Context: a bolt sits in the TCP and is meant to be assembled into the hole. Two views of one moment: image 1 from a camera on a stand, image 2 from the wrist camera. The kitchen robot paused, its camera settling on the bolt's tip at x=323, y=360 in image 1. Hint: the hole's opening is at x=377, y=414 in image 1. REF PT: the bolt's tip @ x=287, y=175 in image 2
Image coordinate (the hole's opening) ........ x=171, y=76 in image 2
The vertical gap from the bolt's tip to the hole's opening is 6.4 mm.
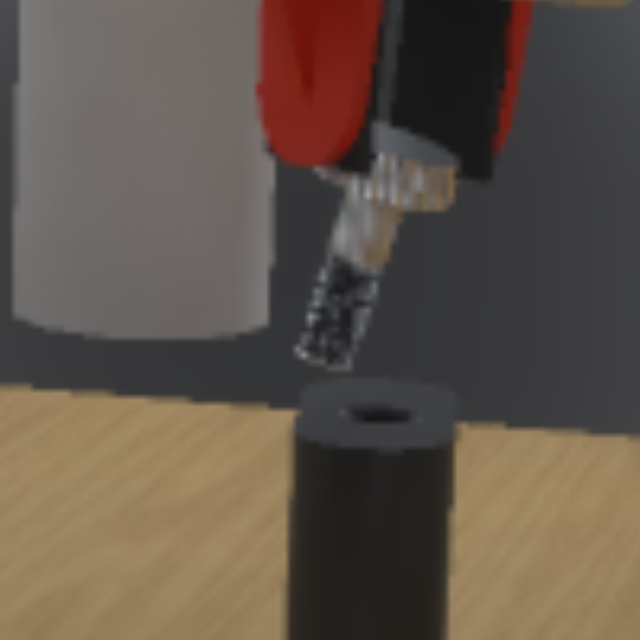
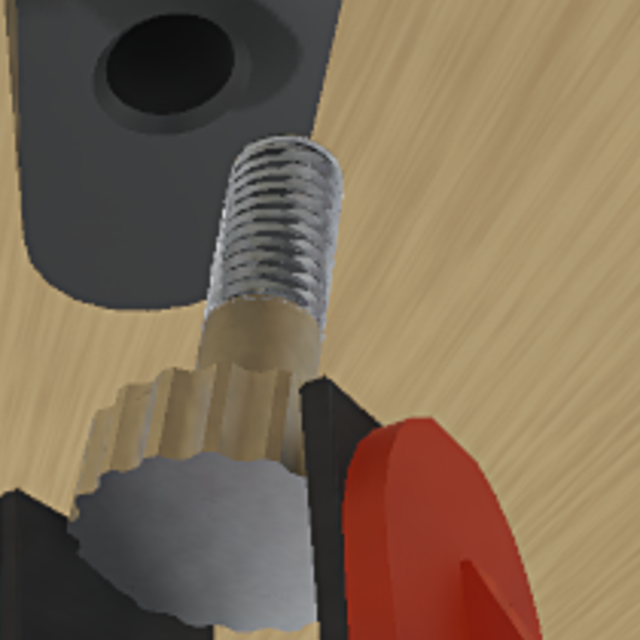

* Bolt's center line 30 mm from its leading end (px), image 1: x=390, y=150
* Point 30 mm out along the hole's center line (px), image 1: x=387, y=191
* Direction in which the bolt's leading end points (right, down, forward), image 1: [-0.30, 0.91, 0.29]
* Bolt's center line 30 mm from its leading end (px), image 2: x=230, y=533
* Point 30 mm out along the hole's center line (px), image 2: x=224, y=447
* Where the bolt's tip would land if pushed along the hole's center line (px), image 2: x=275, y=106
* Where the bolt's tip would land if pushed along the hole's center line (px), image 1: x=321, y=407

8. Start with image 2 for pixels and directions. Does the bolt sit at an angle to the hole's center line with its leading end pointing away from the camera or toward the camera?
Away

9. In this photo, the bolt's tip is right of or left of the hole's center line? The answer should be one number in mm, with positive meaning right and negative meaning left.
6.7

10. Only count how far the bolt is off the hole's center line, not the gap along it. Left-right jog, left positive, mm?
6.7 mm

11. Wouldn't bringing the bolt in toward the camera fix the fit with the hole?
Yes

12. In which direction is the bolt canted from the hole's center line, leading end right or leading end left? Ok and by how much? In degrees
Right, 14°

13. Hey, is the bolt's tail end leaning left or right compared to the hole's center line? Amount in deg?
Left, 14°

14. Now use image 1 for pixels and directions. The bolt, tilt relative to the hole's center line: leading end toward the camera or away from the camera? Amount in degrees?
Away, 4°
